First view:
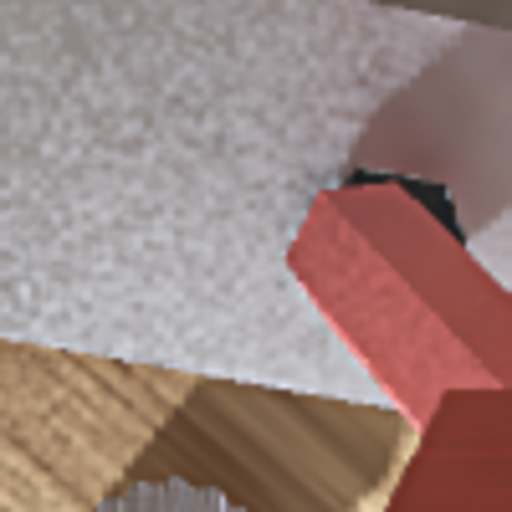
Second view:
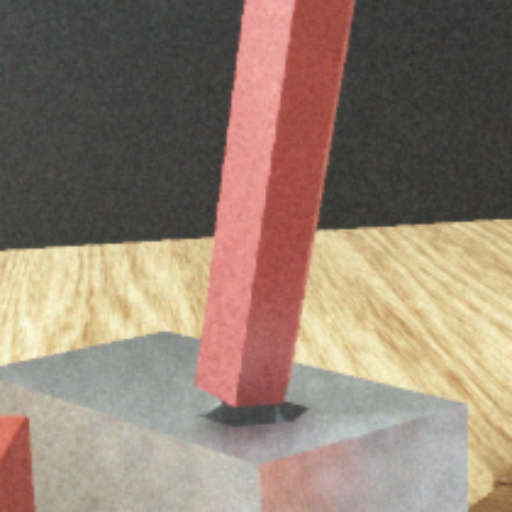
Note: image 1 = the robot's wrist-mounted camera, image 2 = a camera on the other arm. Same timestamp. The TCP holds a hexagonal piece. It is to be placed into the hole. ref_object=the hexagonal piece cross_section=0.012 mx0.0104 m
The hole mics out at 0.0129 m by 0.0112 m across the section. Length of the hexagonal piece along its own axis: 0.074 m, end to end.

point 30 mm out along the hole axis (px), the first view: (382, 362)
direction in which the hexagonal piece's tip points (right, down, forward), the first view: [-0.40, -0.40, 0.82]
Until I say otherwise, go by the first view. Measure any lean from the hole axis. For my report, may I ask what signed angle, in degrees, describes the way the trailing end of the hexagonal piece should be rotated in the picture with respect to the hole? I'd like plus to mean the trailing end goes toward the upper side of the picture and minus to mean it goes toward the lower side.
+4°
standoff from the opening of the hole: 3.0 mm
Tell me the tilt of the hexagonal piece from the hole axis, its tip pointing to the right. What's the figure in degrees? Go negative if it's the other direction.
-17
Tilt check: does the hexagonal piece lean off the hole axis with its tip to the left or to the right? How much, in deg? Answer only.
17° left
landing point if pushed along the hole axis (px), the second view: (244, 407)
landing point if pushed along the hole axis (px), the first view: (361, 242)
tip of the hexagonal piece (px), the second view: (243, 382)
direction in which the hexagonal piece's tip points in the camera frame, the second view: [-0.16, 0.82, 0.54]
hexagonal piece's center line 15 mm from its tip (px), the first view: (420, 316)
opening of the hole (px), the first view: (389, 248)
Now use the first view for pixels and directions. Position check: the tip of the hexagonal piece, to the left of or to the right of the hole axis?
left
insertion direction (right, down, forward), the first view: [-0.11, -0.36, 0.93]
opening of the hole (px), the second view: (255, 410)
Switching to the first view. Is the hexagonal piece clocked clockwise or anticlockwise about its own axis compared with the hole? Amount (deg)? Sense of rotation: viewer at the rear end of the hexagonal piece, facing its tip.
13° anticlockwise
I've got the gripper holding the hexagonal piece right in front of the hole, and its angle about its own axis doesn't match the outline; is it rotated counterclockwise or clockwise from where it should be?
It's rotated 13° counterclockwise from where it should be.
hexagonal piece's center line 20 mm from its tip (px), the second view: (267, 223)
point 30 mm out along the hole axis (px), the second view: (241, 146)
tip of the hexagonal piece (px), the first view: (360, 251)
